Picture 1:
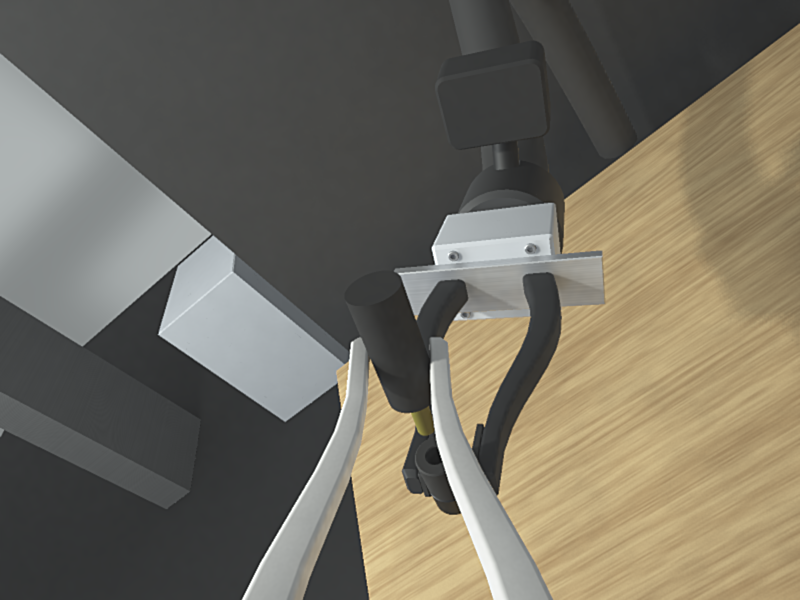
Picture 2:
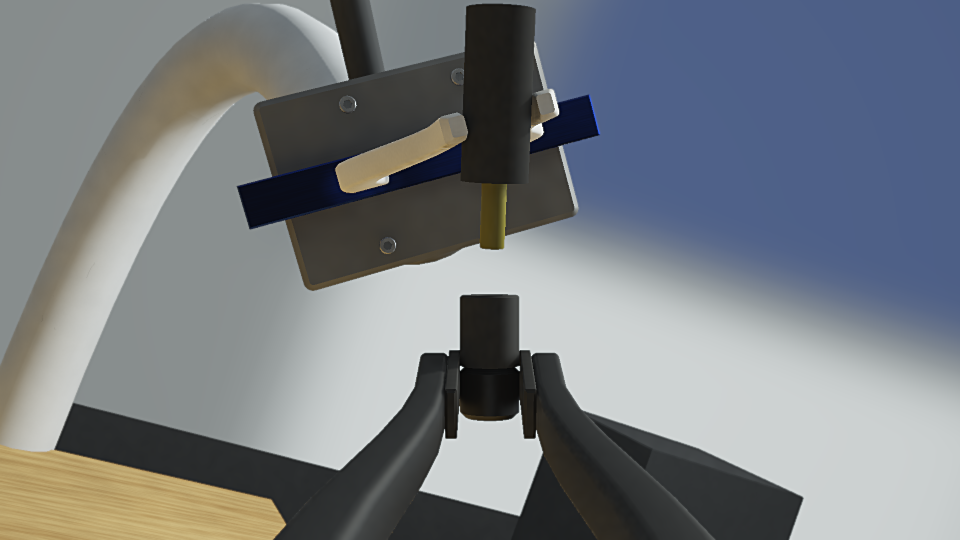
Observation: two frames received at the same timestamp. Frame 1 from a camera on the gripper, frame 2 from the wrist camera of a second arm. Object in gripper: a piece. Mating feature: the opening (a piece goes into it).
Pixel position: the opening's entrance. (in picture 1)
(435, 455)
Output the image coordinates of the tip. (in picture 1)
(427, 428)
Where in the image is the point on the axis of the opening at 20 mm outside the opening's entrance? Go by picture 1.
(415, 412)
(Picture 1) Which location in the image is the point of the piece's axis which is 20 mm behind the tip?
(405, 372)
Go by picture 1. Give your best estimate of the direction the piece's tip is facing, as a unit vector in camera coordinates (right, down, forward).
[0.28, 0.79, 0.54]
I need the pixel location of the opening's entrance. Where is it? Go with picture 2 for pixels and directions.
(489, 294)
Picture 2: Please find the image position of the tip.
(491, 248)
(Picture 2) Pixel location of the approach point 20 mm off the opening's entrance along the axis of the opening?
(489, 192)
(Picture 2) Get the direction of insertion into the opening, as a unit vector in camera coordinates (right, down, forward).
[0.00, 1.00, 0.01]
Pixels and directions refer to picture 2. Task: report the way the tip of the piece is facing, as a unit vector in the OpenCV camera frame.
[-0.04, 0.99, 0.16]
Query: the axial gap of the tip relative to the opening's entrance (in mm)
9.1
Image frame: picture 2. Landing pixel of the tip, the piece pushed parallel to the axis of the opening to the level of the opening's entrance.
(491, 295)
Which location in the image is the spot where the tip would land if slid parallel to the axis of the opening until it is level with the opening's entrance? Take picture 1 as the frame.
(435, 447)
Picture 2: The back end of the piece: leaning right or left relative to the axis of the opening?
right
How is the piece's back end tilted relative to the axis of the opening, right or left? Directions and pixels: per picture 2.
right
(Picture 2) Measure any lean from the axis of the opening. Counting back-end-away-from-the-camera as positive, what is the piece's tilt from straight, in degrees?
-8 degrees
